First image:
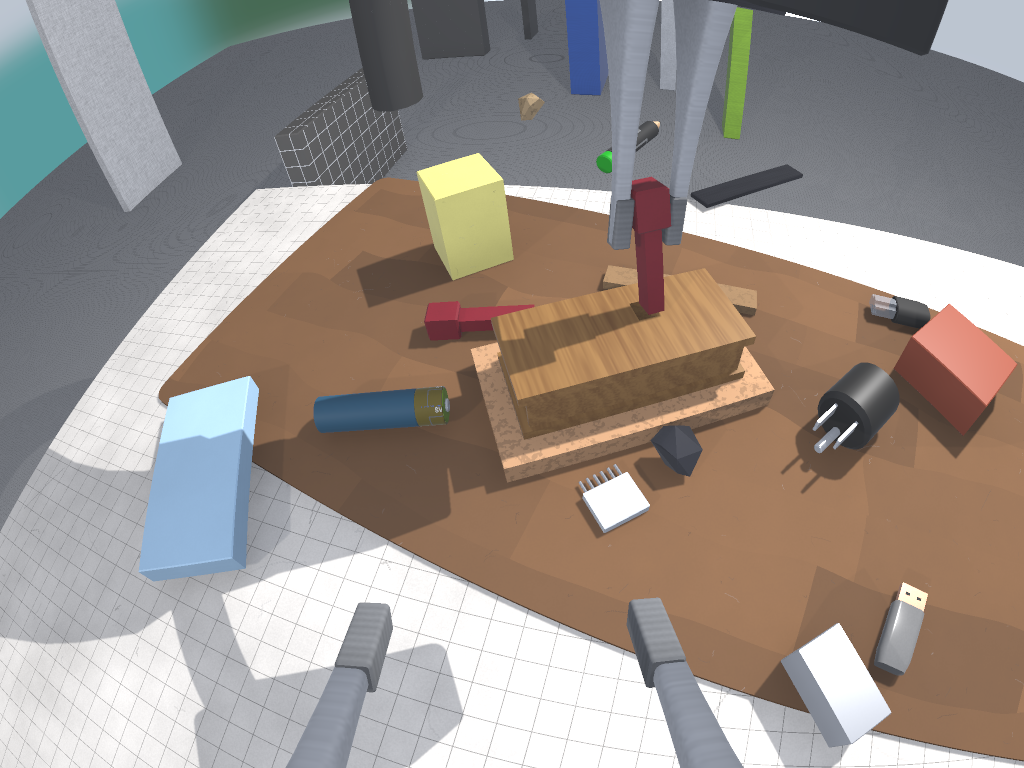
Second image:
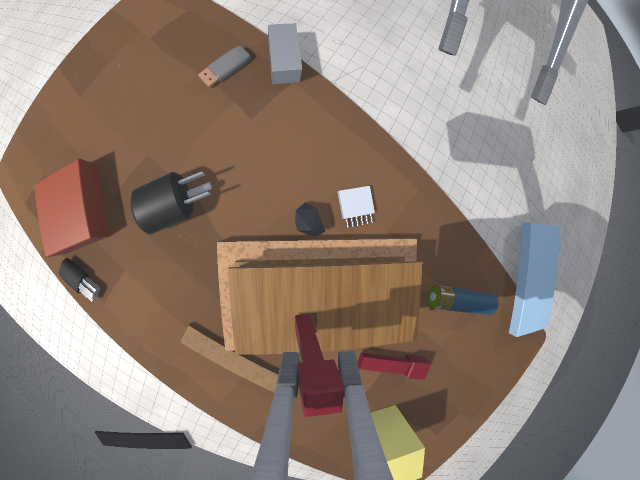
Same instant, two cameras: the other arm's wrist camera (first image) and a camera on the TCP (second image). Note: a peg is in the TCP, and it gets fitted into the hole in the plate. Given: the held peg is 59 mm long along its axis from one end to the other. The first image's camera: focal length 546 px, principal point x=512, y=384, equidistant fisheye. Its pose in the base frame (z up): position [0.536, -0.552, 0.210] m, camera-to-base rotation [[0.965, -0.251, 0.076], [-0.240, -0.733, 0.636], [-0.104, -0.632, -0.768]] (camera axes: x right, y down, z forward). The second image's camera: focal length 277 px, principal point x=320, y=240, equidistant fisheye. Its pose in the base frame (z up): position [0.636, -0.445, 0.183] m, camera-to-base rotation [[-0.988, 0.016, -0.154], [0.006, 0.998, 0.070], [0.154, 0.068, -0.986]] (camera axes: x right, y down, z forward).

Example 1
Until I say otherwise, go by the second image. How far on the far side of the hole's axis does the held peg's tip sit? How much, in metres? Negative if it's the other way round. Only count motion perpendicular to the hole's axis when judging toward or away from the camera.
-0.0017

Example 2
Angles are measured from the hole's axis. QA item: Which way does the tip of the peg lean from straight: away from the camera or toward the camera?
The tip leans 11° toward the camera.

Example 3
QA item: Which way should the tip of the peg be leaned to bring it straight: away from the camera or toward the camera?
The tip should be leaned 11° away from the camera.

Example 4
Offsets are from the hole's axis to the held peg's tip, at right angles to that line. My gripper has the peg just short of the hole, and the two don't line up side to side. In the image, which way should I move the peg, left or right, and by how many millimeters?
Right, 3.5 mm

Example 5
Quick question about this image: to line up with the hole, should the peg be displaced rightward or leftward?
It should be displaced rightward.
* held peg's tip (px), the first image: x=651, y=307
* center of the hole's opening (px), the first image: x=643, y=309
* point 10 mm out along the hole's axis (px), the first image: x=644, y=293
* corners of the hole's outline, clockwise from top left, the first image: x=629, y=303, x=647, y=299, x=657, y=316, x=639, y=320
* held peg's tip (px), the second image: x=302, y=323
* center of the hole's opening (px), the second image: x=309, y=323
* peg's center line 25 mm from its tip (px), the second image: x=309, y=350
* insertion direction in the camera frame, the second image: [-0.15, -0.07, 0.99]
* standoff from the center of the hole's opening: 0.0013 m
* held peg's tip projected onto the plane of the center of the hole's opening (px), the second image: x=302, y=322
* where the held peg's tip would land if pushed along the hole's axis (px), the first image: x=651, y=309

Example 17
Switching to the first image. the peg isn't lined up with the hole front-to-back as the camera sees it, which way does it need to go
forward, toward the camera

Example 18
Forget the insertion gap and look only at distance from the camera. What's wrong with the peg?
Too far from the camera.
